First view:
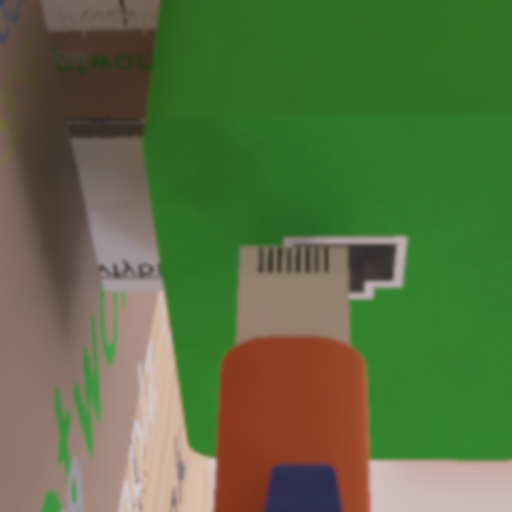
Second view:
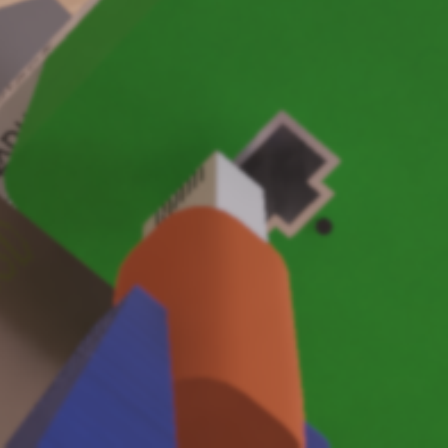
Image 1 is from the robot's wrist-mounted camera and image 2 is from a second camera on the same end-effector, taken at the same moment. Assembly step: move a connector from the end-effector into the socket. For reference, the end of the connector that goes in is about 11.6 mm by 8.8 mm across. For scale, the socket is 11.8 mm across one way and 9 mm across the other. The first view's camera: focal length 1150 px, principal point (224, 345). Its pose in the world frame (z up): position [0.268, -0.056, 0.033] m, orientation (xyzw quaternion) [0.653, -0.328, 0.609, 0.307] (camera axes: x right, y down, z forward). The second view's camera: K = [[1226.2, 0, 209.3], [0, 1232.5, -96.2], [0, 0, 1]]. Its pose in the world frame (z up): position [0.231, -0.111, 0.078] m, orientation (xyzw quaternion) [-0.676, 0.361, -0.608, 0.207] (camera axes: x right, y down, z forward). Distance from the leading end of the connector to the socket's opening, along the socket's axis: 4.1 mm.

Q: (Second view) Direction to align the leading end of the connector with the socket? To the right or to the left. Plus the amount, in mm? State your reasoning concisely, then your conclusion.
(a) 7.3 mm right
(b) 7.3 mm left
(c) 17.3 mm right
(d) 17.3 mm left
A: Leading end at (203, 206), socket at (268, 178)
Gap along the axis ≈ 4.1 mm
Pushed straight in, it lands at (203, 188)
Its miss has a component of 65.7 px to the left
Scale that way ≈ 9.04 px/mm
Offset = 65.7 / 9.04 = 7.3 mm
=> a
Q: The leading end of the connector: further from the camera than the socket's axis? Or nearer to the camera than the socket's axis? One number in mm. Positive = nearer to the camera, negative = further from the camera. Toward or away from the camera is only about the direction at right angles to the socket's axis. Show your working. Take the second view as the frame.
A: The second view: leading end at (203, 206), socket at (268, 178)
The first view: leading end at (293, 264), socket at (343, 262)
Let g be the gap along the axis, d the offset away from the second view's camera, and s the offset to the right in the second view
s ≈ -7.3 mm
In the second view it looks 2.2 mm out along the axis: 0.44 g + 0.89 d + 0.05 s = 2.2
In the first view it looks 0.0 mm out along the axis: 0.76 g + 0.44 d + 0.48 s = 0.0
Solving: g = 4.1 mm, d = 0.8 mm
=> -0.8
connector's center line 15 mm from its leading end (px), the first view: (293, 375)
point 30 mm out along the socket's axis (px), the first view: (349, 490)
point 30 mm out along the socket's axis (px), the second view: (284, 335)
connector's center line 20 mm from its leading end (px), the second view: (201, 310)
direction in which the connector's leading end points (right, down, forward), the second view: [0.00, -0.24, 0.97]
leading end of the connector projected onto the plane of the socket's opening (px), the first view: (294, 236)
